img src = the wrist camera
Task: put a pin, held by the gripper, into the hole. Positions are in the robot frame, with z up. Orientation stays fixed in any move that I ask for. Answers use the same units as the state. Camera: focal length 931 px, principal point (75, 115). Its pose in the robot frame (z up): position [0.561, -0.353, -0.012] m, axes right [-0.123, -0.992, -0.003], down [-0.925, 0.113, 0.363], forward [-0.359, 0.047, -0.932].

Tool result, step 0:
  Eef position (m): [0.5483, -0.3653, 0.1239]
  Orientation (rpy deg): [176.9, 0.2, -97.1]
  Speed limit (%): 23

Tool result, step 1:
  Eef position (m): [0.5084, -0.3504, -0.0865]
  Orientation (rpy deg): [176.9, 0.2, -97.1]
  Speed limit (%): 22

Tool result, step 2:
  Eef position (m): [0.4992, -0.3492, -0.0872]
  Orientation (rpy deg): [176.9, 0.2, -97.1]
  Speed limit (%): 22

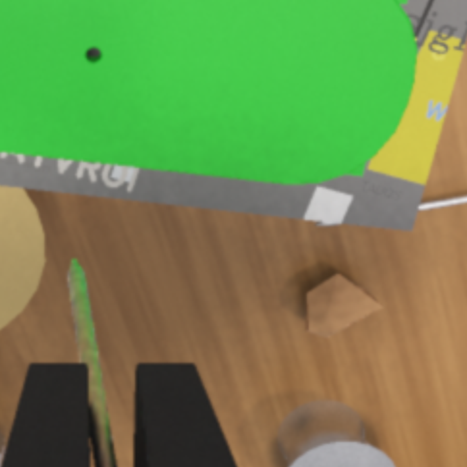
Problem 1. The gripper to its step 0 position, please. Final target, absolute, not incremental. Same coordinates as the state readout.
[0.5483, -0.3653, 0.1239]
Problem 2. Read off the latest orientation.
[176.9, 0.2, -97.1]
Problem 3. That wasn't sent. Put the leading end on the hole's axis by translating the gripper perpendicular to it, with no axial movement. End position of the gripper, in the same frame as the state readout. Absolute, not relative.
[0.5113, -0.3537, -0.0872]
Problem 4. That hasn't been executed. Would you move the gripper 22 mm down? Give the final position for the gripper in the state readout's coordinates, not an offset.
[0.4992, -0.3492, -0.1092]
